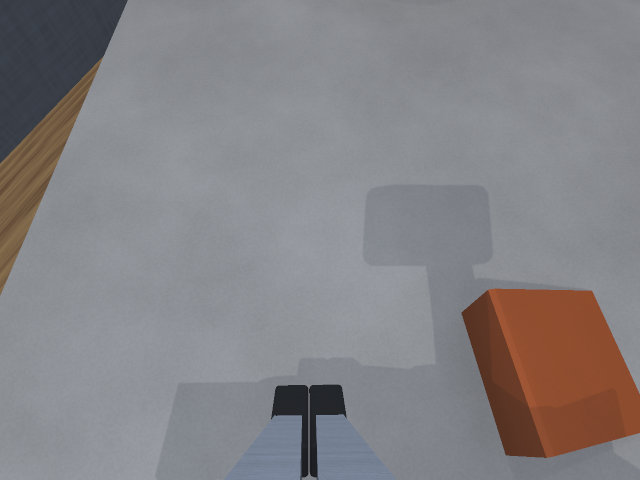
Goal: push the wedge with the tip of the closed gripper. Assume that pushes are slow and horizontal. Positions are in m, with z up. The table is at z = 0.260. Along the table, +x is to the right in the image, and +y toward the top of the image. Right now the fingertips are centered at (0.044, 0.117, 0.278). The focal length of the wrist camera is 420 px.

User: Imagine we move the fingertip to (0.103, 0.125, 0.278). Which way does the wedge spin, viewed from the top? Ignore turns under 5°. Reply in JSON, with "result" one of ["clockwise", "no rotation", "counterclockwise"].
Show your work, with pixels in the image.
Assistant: The push goes from (308, 397) to (530, 365).
In the image, it goes mostly right.
The center of mass is at (545, 366). Projected to the push's height, it's at (564, 360).
The push's line passes through the center of mass.
Pushing right, through the center of mass, slides it with almost no turn.
Answer: {"result": "no rotation"}

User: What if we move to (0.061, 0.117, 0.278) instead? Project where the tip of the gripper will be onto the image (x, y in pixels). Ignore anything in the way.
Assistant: (373, 398)
